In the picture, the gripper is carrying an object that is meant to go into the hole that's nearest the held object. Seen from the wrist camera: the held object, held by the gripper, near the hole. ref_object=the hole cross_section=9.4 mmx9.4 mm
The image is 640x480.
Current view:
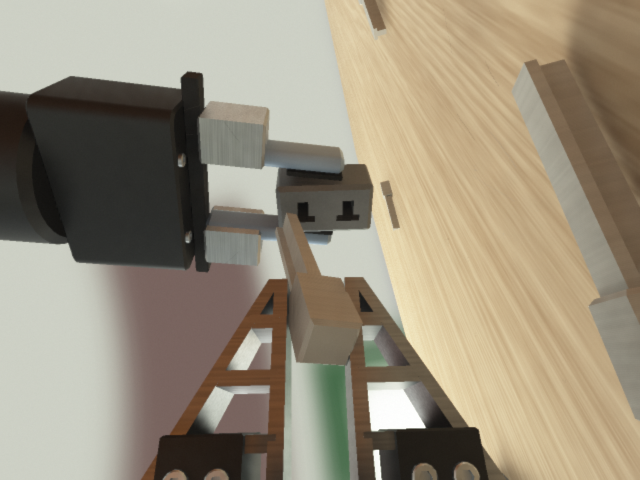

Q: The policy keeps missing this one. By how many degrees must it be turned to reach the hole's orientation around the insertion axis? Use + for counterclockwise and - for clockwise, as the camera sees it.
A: 17.7°
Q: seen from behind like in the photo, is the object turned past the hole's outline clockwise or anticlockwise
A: clockwise
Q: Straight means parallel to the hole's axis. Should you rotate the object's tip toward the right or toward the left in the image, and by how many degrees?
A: Toward the right, 9.1°
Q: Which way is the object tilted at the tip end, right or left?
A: Left
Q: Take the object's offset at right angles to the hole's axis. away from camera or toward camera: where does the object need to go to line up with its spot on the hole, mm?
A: toward camera, 1.9 mm
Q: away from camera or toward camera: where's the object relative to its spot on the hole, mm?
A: away from camera, 1.9 mm
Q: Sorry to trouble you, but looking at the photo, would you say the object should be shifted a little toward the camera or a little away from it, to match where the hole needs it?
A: toward
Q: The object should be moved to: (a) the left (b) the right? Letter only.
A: b
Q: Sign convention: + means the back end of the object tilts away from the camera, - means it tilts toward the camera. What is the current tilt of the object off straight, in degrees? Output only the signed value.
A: -10.1
